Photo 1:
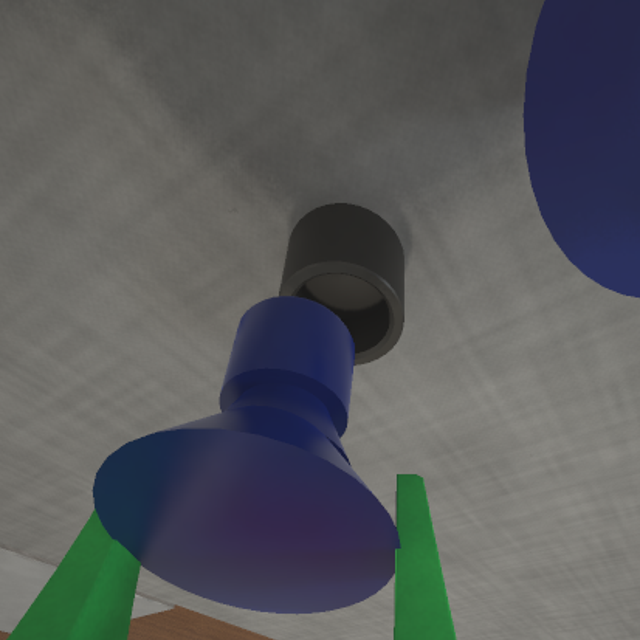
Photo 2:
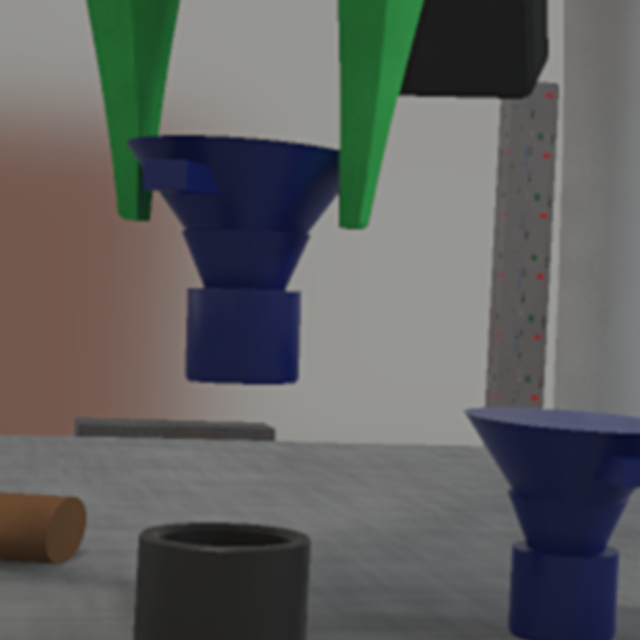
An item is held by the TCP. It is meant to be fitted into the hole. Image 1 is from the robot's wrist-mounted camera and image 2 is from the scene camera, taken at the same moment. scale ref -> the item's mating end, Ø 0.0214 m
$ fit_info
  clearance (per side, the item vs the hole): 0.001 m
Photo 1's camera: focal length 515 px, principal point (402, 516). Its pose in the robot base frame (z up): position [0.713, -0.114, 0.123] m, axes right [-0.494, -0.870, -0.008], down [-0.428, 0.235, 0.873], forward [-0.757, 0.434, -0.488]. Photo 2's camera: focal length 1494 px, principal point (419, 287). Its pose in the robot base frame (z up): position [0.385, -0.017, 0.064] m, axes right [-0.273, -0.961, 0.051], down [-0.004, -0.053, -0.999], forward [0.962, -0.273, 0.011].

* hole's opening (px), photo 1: (341, 320)
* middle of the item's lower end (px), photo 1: (297, 342)
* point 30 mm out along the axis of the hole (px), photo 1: (331, 418)
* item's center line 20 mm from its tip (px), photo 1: (282, 427)
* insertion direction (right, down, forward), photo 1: [0.01, -0.87, 0.49]
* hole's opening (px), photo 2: (225, 534)
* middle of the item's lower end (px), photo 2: (242, 381)
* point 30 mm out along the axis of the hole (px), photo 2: (234, 363)
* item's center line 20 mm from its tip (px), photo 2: (245, 275)
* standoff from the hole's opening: 25.9 mm
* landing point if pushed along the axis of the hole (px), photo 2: (234, 520)
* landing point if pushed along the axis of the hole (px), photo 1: (311, 255)

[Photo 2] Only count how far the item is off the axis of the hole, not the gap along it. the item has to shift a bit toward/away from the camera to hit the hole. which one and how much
toward, 17.1 mm

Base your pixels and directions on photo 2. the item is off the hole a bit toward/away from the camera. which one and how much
away, 17.1 mm

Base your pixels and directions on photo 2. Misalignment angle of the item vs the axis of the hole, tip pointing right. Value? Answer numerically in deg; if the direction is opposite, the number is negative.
+1

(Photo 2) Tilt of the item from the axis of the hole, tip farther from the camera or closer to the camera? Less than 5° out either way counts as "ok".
ok

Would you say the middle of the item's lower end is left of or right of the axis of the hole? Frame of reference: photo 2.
right
